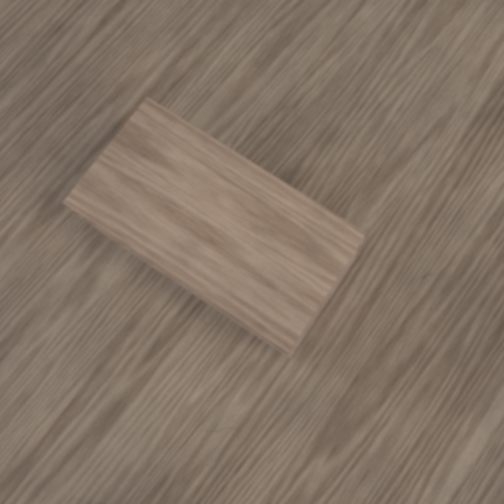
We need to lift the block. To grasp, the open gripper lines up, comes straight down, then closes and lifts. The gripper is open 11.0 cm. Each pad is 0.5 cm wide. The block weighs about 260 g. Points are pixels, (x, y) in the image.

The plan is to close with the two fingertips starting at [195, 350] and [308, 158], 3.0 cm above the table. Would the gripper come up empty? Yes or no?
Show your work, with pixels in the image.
Way in: clear.
The fingers overlap it by 2.9 cm from their tips.
Width at the pads: 6.2 cm
Once gripped, the pads press on it head-on.
Weight: about 260 g
Center of mass: [222, 235], 1.8 cm horizontally from the middle of where it's gripped
The pads can hold that.
Answer: No
